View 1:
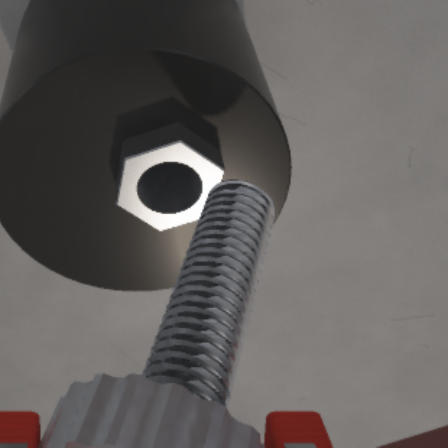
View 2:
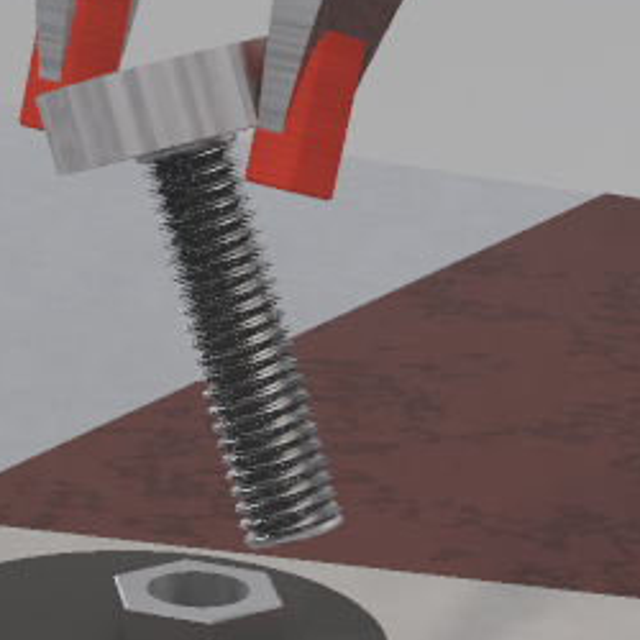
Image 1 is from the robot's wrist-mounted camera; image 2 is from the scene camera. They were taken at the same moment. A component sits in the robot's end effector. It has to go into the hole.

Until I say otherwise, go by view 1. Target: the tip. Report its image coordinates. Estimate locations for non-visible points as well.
(241, 204)
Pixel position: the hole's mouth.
(169, 188)
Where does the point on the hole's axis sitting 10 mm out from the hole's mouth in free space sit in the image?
(172, 215)
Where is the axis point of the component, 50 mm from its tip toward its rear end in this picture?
(183, 394)
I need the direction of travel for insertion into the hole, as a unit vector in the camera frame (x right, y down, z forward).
[0.01, -0.52, 0.86]
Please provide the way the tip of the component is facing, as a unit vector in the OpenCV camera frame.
[0.34, -0.56, 0.76]
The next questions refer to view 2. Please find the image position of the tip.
(295, 534)
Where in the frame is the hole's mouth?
(198, 589)
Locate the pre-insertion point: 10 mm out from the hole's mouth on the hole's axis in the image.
(200, 528)
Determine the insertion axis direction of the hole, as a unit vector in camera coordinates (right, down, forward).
[-0.09, 0.92, 0.38]
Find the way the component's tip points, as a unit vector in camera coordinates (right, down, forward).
[0.24, 0.94, 0.25]
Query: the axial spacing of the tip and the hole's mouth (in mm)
12.1 mm
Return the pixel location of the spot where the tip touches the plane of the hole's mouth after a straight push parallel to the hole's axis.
(291, 607)
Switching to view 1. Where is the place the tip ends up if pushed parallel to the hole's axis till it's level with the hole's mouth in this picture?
(233, 172)
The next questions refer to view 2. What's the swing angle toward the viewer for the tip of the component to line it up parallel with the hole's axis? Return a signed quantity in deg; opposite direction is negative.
-10
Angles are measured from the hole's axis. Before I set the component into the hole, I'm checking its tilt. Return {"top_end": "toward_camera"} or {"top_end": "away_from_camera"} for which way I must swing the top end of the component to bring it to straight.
{"top_end": "toward_camera"}
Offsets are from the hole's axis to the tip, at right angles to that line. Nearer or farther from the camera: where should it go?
farther
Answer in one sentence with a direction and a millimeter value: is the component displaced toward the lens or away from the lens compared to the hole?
It is displaced 6.4 mm toward the lens.
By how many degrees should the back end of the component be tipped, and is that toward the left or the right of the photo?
18°, toward the right.
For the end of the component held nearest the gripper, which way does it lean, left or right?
left
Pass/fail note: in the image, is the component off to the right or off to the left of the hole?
Off to the right
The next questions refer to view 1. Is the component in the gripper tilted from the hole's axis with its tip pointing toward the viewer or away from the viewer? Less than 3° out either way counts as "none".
none
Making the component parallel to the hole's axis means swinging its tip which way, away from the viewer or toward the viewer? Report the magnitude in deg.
away, 1°
